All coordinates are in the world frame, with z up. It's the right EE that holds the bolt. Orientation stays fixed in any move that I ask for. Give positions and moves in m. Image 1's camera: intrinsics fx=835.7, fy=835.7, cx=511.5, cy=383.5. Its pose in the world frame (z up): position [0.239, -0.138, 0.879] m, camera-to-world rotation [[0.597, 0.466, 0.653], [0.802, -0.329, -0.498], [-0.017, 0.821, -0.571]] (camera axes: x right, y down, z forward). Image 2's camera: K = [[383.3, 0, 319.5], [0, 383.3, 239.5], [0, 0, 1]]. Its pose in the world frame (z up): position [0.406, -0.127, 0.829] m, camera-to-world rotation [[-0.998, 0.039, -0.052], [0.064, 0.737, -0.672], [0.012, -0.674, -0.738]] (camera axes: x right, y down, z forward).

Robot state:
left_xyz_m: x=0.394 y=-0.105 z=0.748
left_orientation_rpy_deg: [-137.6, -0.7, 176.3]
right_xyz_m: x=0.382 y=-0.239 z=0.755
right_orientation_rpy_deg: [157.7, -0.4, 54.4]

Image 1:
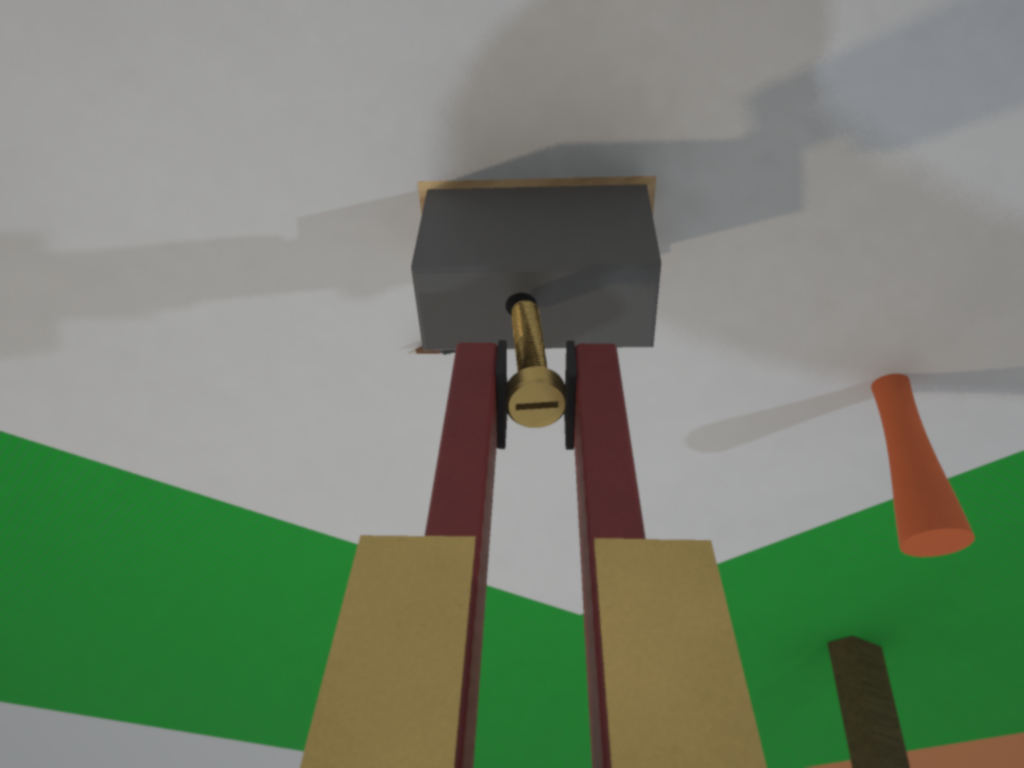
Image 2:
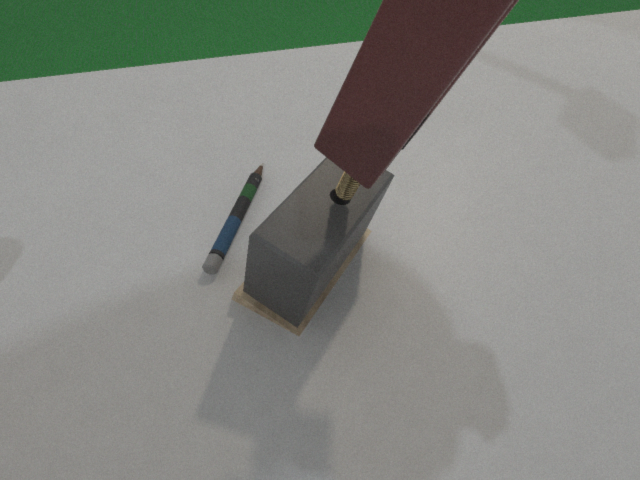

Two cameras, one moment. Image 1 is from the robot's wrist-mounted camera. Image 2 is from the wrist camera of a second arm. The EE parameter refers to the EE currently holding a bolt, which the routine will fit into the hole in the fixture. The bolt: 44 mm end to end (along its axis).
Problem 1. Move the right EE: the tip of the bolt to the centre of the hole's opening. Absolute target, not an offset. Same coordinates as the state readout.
x=0.383 y=-0.241 z=0.751

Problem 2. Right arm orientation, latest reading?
[157.7, -0.4, 54.4]
